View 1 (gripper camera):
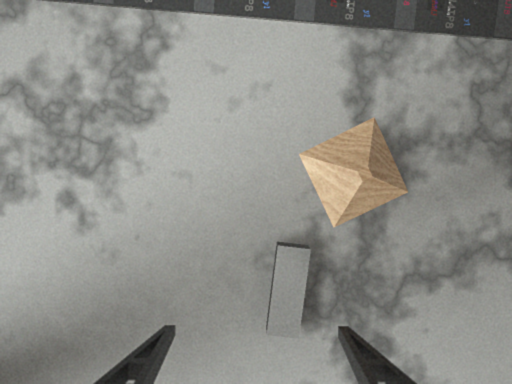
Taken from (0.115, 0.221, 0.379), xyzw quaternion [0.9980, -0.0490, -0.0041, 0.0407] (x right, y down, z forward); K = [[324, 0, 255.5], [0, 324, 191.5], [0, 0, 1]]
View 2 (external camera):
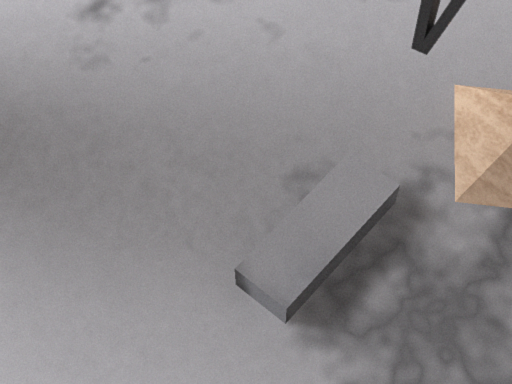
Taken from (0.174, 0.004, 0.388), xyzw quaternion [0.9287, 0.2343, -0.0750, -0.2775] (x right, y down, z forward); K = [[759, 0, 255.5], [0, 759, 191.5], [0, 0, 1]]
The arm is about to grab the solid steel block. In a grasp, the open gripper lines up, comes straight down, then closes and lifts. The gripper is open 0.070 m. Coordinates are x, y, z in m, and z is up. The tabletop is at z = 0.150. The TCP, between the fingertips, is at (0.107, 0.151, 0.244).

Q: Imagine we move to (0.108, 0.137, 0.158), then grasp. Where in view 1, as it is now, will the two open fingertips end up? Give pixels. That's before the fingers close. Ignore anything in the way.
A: (209, 286) and (309, 286)

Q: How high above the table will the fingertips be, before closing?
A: 0.008 m

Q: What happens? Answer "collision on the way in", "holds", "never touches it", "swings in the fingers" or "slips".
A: holds

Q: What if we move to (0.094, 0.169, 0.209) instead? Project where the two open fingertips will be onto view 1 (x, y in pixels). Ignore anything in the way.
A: (162, 266) and (293, 266)

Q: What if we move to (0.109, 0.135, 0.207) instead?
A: (198, 323) and (326, 324)

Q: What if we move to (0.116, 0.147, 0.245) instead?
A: (195, 337) and (359, 338)
